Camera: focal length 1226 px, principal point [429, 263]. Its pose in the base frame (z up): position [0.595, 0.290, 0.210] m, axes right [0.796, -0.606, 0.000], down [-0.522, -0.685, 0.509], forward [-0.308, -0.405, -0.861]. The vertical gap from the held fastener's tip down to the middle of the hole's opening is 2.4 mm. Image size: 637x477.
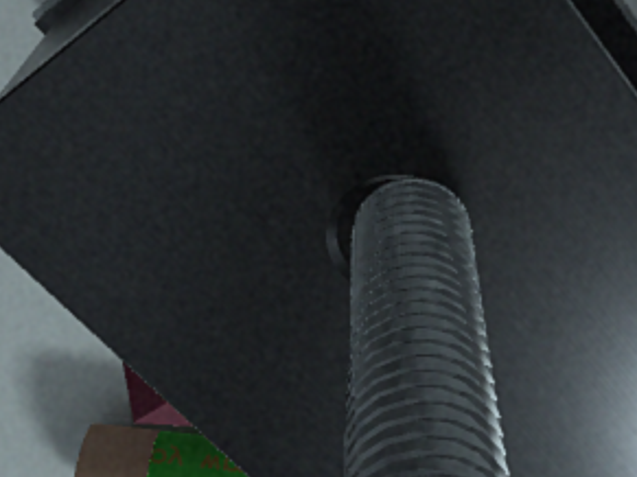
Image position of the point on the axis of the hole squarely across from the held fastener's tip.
[396, 247]
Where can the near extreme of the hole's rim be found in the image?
[399, 183]
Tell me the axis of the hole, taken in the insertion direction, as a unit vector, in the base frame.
[0.00, 0.00, -1.00]
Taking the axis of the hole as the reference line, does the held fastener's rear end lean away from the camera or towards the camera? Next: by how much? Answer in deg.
towards, 2.1°
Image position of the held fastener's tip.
[411, 228]
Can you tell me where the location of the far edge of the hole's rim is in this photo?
[395, 290]
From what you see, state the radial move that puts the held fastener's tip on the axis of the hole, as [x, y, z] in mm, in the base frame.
[-3.3, -1.0, 0.0]
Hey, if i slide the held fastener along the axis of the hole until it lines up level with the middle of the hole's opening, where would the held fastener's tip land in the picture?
[412, 220]
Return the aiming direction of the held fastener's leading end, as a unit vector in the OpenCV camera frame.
[-0.04, -0.48, 0.88]
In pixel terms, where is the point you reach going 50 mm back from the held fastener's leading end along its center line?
[424, 462]
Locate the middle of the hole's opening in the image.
[397, 238]
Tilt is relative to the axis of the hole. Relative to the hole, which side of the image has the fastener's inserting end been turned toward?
Left
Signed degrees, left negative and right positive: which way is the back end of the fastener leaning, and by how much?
+2.1°
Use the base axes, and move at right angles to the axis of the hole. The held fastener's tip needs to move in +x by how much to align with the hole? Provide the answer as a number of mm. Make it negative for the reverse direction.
-3.3
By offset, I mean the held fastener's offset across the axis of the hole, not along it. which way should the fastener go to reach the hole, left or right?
left
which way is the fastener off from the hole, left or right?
right
